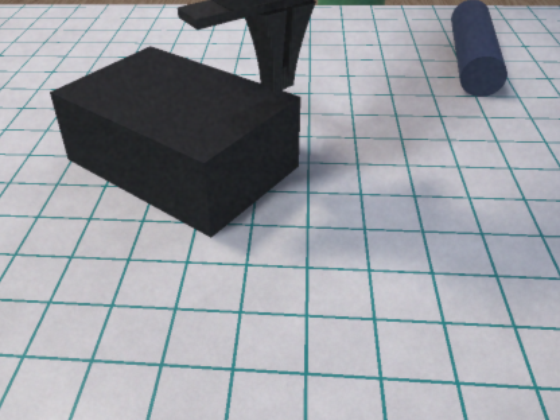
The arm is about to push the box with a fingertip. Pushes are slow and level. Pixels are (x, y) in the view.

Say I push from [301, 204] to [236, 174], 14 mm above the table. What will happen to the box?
It slides along with almost no turn.

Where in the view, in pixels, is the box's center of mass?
[177, 130]
